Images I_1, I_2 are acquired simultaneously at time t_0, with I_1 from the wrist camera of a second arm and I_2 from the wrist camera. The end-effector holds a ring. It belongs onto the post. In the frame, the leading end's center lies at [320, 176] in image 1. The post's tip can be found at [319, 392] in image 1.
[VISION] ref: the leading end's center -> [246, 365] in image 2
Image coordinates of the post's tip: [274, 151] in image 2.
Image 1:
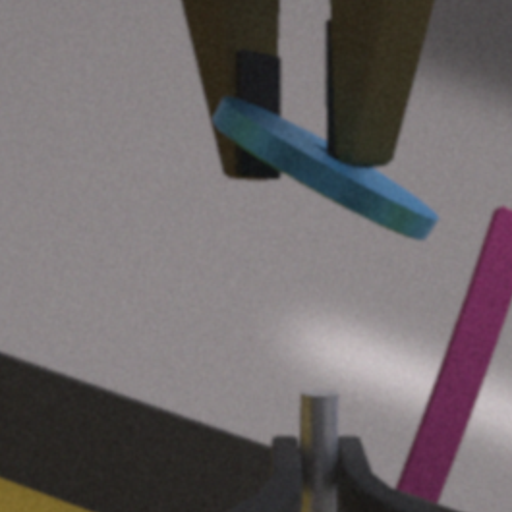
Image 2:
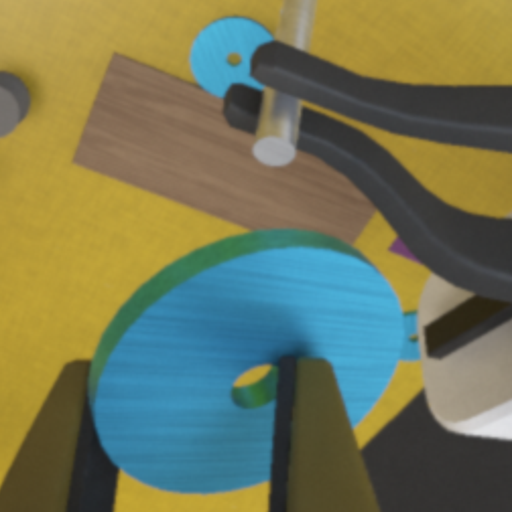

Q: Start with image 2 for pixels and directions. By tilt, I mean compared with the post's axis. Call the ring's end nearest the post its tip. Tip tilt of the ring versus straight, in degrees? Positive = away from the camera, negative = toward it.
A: +21.9°
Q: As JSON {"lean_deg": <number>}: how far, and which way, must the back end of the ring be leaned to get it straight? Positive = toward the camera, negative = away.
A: {"lean_deg": -21.9}
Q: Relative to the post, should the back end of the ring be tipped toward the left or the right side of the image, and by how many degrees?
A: Toward the left side, 24.5 degrees
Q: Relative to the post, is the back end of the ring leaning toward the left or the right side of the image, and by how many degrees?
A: Toward the right side, 24.5 degrees
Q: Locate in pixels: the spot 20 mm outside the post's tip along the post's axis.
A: [258, 261]
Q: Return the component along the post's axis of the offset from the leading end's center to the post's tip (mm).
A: 35
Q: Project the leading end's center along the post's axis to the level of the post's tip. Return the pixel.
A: [274, 151]
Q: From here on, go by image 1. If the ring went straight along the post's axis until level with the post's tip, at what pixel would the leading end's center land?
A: [319, 392]
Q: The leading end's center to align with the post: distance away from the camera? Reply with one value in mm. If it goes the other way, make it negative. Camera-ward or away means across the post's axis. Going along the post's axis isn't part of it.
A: 0
